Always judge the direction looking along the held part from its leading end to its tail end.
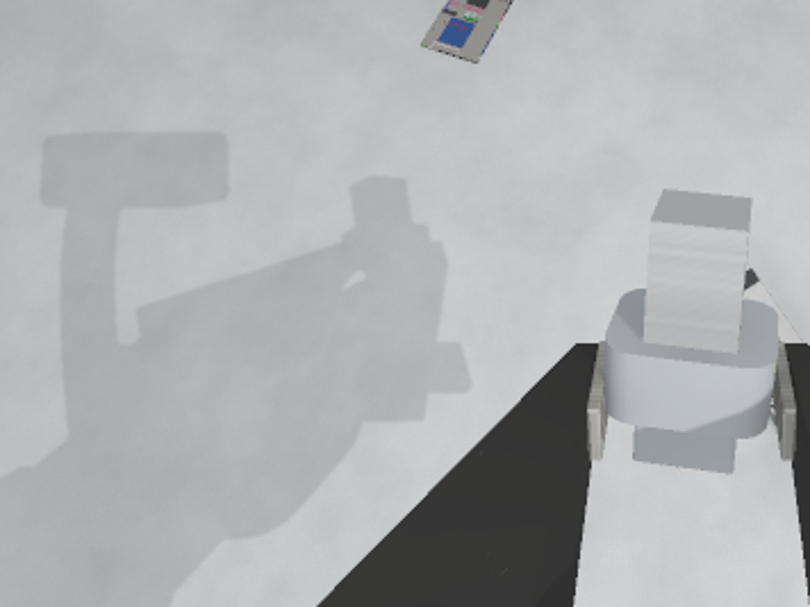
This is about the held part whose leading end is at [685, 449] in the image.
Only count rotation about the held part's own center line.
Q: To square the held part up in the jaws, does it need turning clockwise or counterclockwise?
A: clockwise
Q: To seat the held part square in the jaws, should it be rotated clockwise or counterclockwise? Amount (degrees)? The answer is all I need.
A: clockwise, 7 degrees
